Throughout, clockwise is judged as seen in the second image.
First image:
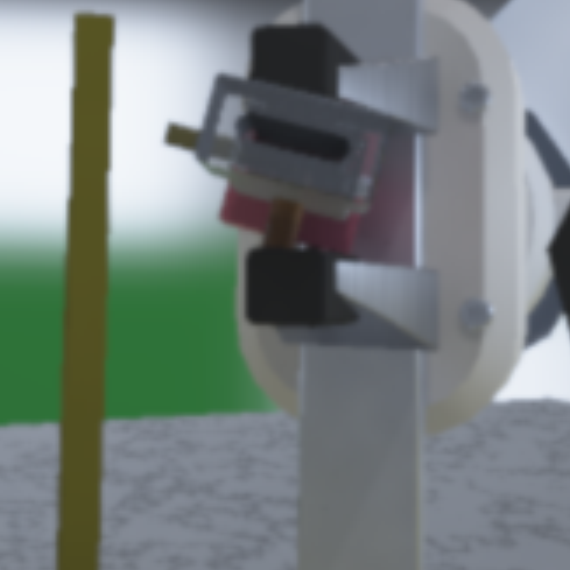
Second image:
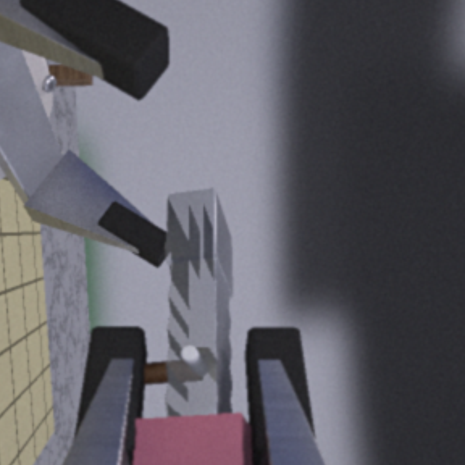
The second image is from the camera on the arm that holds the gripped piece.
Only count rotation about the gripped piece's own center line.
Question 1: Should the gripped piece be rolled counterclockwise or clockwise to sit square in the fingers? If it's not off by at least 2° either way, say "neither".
clockwise
